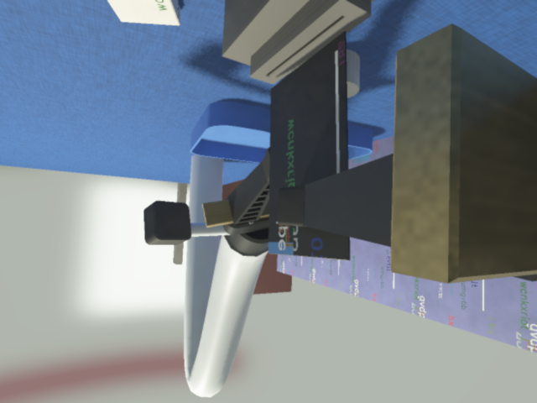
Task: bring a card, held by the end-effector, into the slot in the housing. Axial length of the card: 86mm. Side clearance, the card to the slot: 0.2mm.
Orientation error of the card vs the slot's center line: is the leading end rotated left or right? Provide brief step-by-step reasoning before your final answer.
Leading end at (302, 64)
50 mm back along its center line: (302, 172)
If it were straight, that would be at (298, 173)
The difference has a component of 3.7 px right
At about 2.29 px/mm, that's 3.7 / 2.29 = 1.6 mm
Its back end leans asin(1.6 / 50) = 2° that way, so its leading end points left
So: Left
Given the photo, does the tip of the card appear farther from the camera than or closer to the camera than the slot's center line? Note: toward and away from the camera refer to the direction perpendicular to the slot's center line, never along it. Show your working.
Leading end at (302, 64), slot at (299, 51)
Gap along the axis ≈ 3.7 mm
Pushed straight in, it lands at (302, 56)
Its miss has a component of 5.0 px farther from the camera
Scale that way ≈ 1.23 px/mm
Offset = 5.0 / 1.23 = 4.1 mm
So: Farther
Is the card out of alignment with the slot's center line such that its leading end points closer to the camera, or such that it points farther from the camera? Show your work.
If it were straight, the card would be seen about 62° from end-on
It's seen about 59° from end-on
Its back end leans 62 - 59 = 3° closer to the camera, so its leading end points farther from the camera
So: Farther
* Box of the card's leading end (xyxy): [271, 32, 343, 87]
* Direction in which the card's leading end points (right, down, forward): [0.01, -0.99, 0.12]
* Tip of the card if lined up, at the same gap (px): (299, 59)
